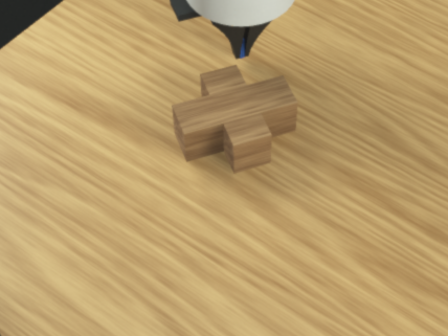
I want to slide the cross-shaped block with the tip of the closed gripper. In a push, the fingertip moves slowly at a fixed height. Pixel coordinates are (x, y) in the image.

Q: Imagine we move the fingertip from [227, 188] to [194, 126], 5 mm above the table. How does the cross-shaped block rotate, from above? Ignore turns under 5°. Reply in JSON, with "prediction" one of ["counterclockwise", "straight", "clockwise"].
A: {"prediction": "clockwise"}
